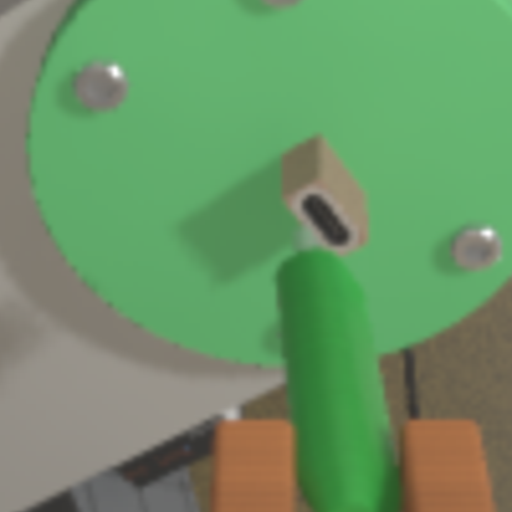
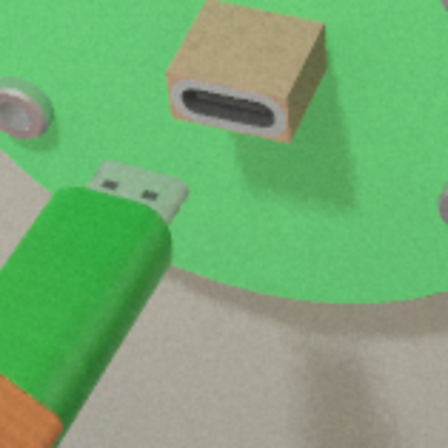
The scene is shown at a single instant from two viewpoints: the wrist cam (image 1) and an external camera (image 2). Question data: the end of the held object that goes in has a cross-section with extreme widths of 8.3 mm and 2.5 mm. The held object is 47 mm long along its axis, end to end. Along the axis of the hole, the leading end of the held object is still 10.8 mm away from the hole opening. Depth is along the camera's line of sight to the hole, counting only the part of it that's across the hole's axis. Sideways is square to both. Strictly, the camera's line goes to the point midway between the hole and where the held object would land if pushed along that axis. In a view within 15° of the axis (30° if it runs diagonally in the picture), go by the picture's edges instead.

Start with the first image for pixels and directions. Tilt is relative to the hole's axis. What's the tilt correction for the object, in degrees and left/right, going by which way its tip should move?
4° right

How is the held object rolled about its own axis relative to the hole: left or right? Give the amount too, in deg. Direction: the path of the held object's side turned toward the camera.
Right, 2 degrees

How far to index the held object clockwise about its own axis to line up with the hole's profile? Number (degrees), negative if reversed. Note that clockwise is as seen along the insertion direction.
-2

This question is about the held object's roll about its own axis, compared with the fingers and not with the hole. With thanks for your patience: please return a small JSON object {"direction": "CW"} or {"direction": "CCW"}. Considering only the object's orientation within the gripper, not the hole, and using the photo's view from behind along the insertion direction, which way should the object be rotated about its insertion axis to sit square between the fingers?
{"direction": "CW"}

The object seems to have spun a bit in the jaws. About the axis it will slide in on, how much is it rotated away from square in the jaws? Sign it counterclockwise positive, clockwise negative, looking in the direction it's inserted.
31°

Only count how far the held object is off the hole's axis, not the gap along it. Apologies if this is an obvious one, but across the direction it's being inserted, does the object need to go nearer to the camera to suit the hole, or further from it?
further

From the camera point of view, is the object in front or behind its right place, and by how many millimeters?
In front, 3.3 mm

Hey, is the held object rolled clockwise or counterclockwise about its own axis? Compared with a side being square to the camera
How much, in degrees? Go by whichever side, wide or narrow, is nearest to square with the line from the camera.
Counterclockwise, 24 degrees

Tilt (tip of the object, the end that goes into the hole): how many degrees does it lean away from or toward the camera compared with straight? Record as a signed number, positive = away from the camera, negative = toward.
4°

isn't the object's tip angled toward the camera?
no

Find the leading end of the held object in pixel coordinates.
(314, 252)

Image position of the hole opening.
(326, 220)

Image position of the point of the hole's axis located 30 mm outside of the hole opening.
(330, 384)

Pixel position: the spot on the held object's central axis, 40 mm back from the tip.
(349, 483)

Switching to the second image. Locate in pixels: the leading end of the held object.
(145, 178)

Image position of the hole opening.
(228, 108)

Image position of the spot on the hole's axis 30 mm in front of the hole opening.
(101, 349)

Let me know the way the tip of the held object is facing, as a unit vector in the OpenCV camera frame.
[0.29, -0.68, 0.67]

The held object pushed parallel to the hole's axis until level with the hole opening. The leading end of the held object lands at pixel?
(190, 96)

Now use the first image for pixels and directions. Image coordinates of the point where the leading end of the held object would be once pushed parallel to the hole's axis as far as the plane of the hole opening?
(313, 199)
